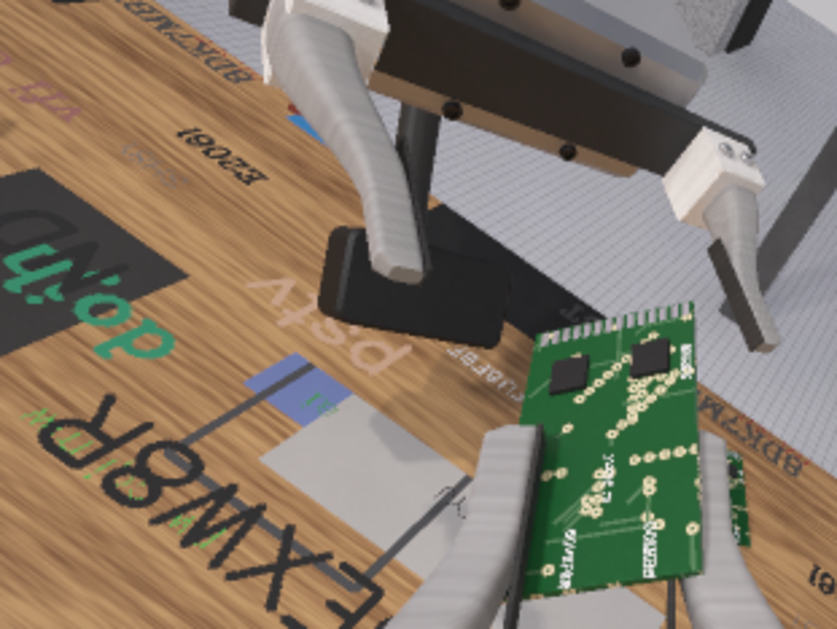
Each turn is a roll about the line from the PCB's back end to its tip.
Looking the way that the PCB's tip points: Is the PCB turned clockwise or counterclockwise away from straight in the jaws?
counterclockwise
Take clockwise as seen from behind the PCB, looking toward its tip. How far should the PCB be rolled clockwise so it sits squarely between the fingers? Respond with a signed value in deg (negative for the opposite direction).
18
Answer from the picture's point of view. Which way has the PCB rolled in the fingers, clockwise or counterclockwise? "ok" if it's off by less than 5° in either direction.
counterclockwise
